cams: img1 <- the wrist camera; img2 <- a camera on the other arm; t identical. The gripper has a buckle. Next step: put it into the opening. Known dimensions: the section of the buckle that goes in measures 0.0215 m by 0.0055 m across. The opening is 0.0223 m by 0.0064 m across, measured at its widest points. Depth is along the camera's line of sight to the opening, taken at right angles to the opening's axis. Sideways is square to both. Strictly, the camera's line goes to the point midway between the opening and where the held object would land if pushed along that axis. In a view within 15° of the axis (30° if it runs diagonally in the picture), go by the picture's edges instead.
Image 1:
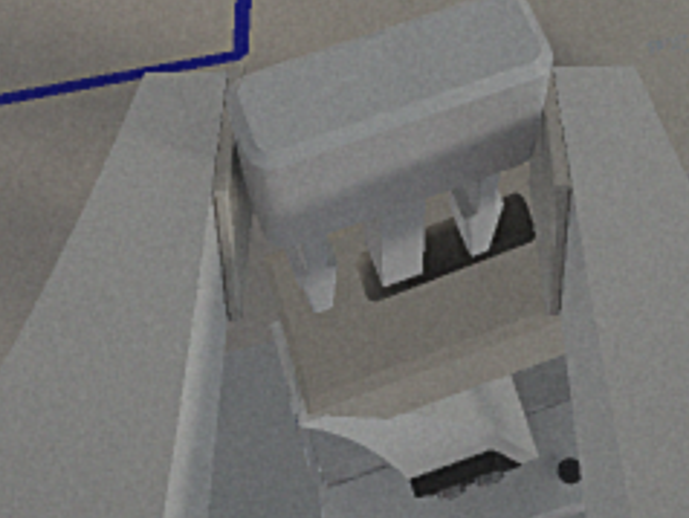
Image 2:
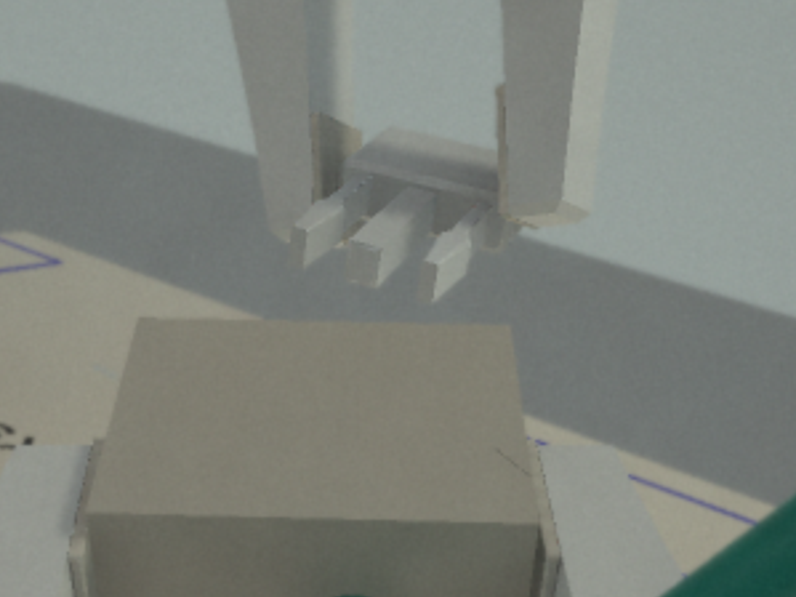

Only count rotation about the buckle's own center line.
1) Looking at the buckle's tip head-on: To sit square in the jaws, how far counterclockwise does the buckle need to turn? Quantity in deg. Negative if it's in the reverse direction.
20
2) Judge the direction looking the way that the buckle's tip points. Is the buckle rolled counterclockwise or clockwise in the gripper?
Counterclockwise
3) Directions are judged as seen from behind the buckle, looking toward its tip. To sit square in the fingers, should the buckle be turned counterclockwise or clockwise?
Clockwise
